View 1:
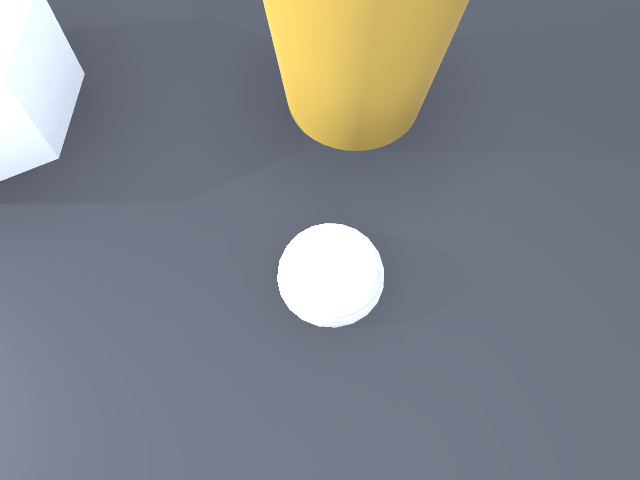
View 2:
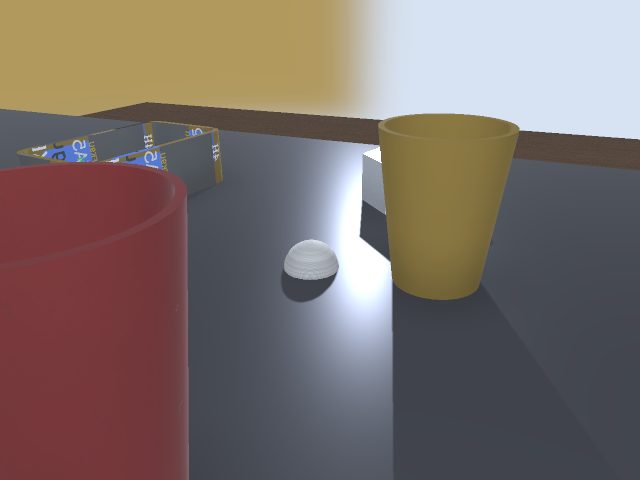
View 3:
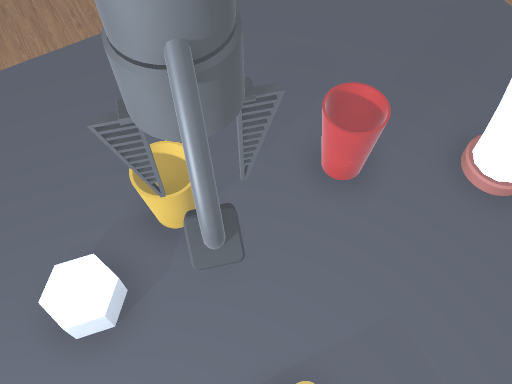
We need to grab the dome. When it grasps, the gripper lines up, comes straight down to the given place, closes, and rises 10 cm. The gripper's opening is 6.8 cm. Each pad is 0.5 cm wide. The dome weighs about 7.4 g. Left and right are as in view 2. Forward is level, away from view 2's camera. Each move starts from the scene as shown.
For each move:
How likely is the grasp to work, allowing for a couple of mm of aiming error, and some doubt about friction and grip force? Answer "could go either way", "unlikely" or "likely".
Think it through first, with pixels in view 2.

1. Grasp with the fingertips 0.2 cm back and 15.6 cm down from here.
Open fingertips: (259, 249) and (332, 219)
Their height above the table: 2.1 cm
Way in: clear.
Between the pads: nothing. They close 0.5 cm short of it.
Answer: unlikely

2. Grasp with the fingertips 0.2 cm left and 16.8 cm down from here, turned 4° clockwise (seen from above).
Open fingertips: (254, 265) and (332, 236)
Their height above the table: 0.8 cm
Way in: clear.
The fingers overlap it by 0.5 cm from their tips.
They meet a corner or a slope.
That's too steep for friction to hold.
Answer: unlikely
